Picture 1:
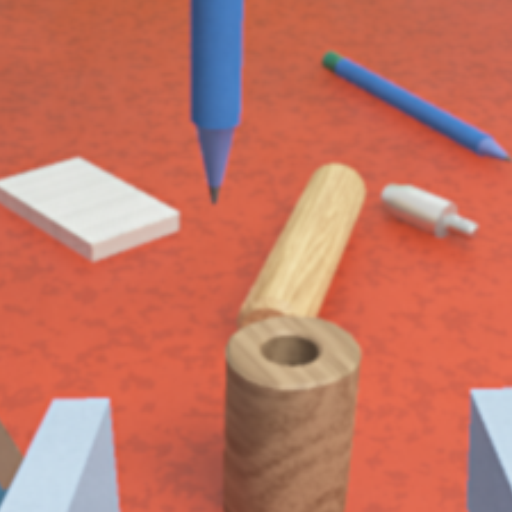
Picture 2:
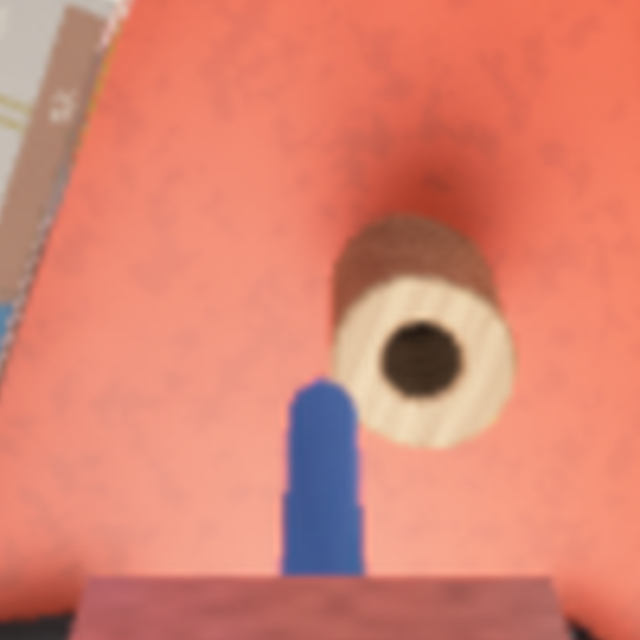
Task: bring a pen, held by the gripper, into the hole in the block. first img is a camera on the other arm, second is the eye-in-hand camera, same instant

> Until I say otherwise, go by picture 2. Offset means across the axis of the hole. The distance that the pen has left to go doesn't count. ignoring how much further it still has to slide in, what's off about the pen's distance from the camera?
it's too close
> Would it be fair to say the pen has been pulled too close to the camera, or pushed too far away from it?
pulled
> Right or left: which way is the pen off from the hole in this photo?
It's off to the left.
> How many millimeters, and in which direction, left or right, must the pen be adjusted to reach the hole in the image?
13.2 mm, right
